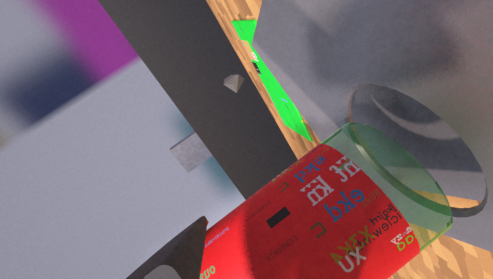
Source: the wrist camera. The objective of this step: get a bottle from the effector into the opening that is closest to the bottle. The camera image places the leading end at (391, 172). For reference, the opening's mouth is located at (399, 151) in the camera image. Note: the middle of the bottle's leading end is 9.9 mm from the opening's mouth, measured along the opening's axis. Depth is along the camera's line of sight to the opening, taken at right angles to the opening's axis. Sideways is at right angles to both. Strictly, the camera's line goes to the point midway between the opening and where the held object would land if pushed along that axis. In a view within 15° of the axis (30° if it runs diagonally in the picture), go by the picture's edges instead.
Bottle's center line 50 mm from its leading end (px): (309, 236)
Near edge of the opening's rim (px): (436, 119)
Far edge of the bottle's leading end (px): (376, 183)
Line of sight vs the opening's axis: 62.6°
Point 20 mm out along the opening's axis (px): (368, 175)
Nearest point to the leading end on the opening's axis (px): (384, 163)
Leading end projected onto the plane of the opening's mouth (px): (406, 160)
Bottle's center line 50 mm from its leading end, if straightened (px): (309, 236)
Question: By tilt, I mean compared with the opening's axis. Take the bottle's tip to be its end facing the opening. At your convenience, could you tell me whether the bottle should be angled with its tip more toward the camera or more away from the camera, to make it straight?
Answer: Away
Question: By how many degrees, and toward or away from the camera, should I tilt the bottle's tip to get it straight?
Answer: 3.7 degrees, away from the camera.
